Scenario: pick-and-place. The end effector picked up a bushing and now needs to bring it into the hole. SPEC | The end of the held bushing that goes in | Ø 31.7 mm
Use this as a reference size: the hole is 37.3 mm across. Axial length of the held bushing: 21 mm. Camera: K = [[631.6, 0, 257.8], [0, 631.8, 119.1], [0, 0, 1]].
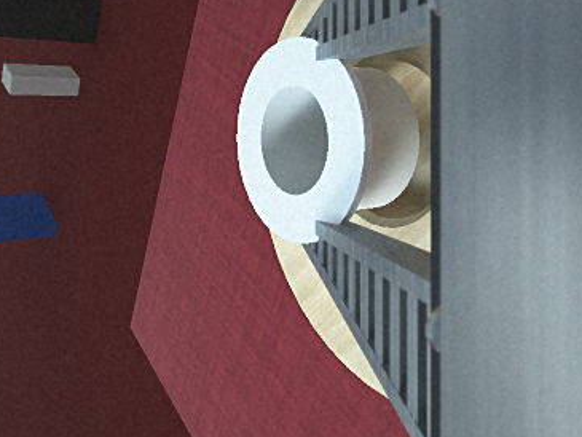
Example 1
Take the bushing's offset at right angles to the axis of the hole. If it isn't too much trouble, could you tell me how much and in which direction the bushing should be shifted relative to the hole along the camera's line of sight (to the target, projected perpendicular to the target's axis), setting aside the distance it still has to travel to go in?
1 mm away from the camera
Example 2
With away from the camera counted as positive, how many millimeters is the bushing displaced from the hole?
-1 mm
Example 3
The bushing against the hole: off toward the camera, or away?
toward the camera
